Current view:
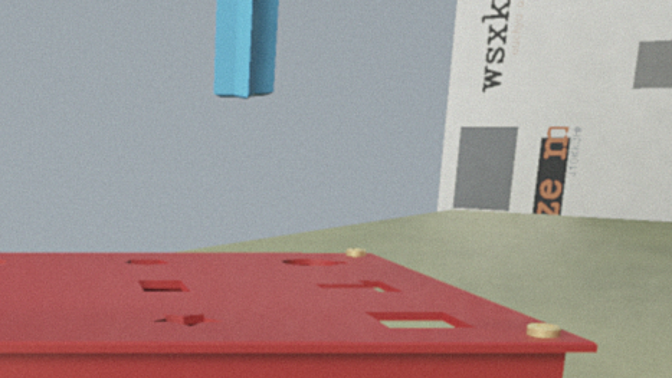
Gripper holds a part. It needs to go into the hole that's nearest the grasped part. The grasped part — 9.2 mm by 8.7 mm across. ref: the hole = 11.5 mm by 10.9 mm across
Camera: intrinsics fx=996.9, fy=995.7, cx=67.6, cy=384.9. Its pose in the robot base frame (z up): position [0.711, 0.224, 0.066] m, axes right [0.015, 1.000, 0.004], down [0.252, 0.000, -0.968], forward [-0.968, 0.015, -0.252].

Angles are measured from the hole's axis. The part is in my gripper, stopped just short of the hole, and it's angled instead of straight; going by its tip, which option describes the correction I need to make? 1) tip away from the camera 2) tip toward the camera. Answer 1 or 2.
2

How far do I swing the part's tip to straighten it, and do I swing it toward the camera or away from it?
12°, toward the camera

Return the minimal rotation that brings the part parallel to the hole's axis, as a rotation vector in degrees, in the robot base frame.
[-2, -11, 0]

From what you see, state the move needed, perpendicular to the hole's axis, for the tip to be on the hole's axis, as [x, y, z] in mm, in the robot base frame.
[0.2, -7.4, 0.0]

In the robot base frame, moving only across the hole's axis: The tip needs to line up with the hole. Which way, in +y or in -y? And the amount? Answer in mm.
-y, 7 mm
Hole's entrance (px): [186, 319]
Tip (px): [241, 95]
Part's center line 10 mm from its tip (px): [244, 26]
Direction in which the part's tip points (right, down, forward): [0.03, 0.90, 0.44]
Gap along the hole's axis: 35 mm
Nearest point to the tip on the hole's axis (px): [194, 95]
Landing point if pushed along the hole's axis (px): [231, 319]
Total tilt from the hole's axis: 12°
